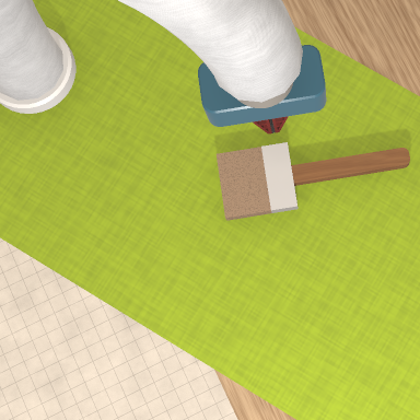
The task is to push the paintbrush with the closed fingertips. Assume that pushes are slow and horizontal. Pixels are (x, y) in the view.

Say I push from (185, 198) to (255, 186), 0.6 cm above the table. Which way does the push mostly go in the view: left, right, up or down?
right

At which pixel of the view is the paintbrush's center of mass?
(289, 176)

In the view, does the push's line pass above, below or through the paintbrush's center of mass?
Through it

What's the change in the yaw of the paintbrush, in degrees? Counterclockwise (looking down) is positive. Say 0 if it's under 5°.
0
